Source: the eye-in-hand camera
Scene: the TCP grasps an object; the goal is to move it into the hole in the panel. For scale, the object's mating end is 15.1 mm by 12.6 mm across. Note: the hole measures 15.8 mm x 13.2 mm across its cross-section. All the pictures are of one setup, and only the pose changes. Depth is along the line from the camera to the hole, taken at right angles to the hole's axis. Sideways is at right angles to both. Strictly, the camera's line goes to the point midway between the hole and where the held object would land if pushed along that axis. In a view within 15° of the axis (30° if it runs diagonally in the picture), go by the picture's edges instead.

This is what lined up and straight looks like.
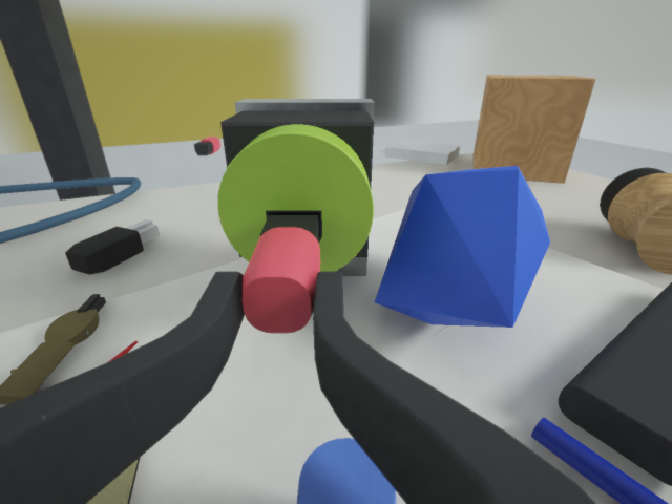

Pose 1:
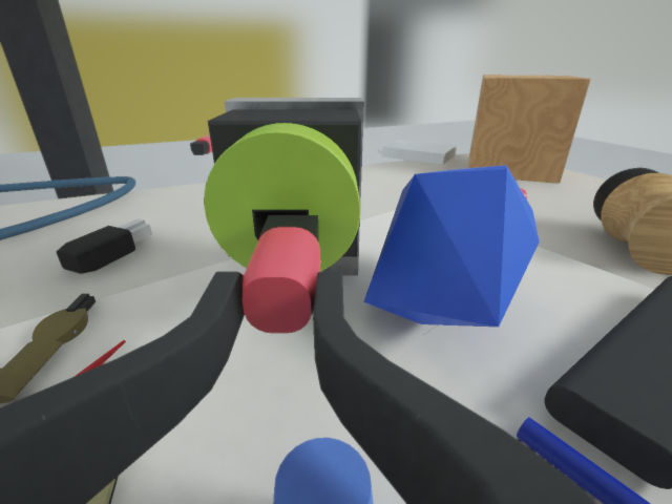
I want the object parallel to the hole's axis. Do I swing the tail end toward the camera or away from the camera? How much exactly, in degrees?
0°
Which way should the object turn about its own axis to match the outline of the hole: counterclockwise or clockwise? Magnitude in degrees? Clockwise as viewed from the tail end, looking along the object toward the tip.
0°
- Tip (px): (294, 233)
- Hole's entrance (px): (281, 231)
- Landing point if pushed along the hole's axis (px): (294, 232)
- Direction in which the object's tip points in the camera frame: [0.00, -0.46, 0.89]

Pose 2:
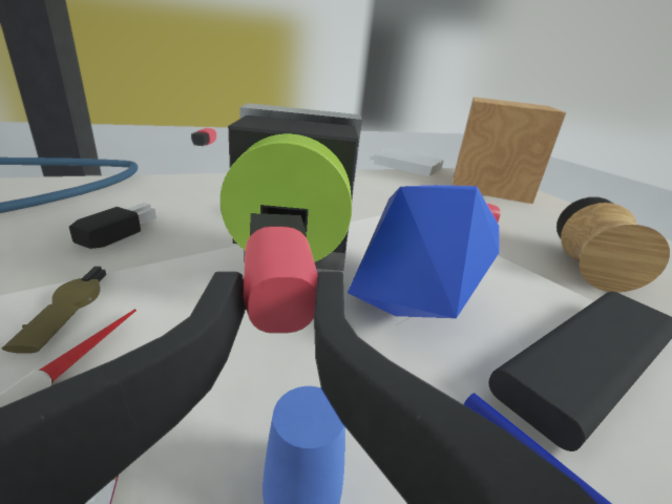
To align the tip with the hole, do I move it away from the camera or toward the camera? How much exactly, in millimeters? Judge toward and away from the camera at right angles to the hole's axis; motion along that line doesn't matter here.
6.3 mm away
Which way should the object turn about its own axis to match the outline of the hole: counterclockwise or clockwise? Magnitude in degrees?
2° counterclockwise
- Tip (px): (275, 232)
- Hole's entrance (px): (283, 225)
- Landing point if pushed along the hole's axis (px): (283, 208)
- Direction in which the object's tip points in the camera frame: [-0.19, -0.47, 0.86]

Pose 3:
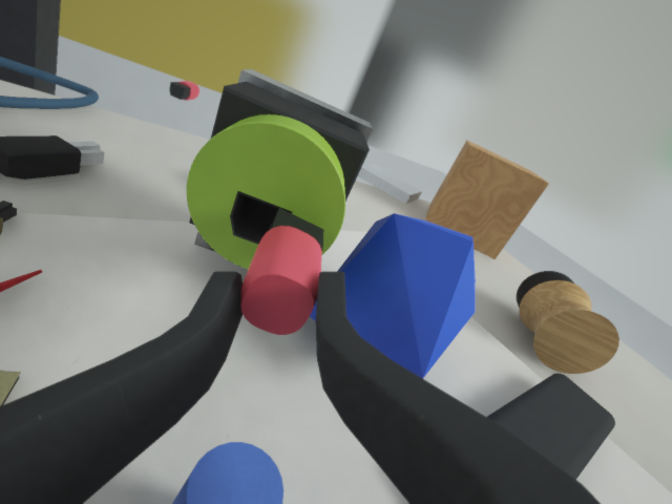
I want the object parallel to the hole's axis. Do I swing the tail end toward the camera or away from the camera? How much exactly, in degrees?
1° away
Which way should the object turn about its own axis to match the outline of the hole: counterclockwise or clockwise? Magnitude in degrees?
5° counterclockwise
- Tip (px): (293, 234)
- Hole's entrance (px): (258, 222)
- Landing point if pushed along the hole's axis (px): (293, 234)
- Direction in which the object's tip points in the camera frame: [-0.02, -0.45, 0.89]

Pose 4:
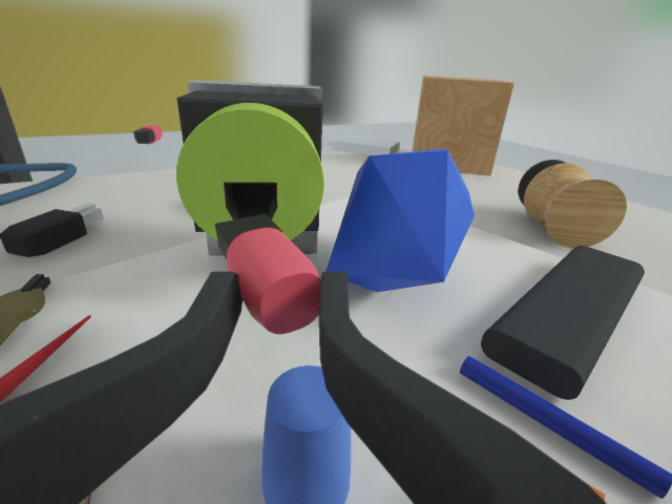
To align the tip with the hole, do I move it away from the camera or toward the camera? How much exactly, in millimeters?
4.9 mm toward
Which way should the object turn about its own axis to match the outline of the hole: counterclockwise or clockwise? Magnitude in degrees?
3° clockwise
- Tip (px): (243, 237)
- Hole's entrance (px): (251, 203)
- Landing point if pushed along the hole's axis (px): (247, 215)
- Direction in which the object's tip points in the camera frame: [-0.49, -0.42, 0.77]
